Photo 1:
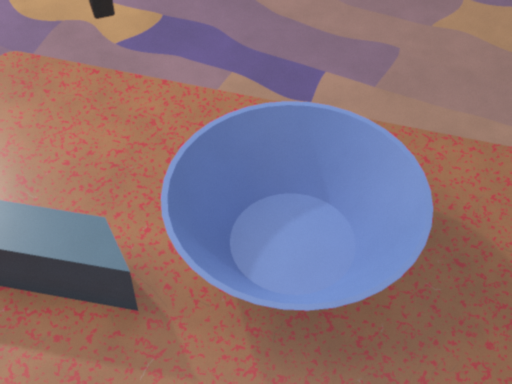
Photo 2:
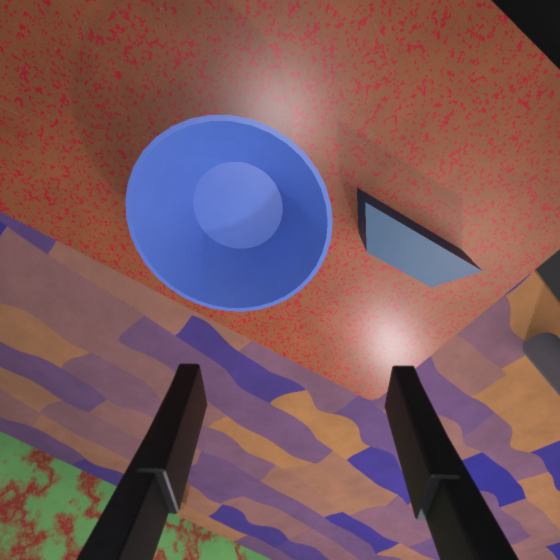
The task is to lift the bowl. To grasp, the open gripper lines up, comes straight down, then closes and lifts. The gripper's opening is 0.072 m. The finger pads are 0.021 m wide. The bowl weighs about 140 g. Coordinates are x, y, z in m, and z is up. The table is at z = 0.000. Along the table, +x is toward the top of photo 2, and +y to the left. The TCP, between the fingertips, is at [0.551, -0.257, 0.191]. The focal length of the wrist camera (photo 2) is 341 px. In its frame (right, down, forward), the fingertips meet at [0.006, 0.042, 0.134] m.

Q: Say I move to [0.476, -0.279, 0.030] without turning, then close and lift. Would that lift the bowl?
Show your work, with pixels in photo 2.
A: Open fingertips: [277, 306] and [356, 306]
Their height above the table: 0.030 m
Way in: clear.
Between the pads: nothing. They close 0.007 m to the side of it.
Answer: No.

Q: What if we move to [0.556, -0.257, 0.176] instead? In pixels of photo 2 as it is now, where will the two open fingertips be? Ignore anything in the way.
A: [210, 349] and [381, 350]

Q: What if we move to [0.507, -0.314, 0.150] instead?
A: [330, 386] and [461, 388]

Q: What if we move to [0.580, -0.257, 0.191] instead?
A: [194, 327] and [401, 327]

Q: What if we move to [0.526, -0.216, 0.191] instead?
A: [118, 423] and [282, 425]
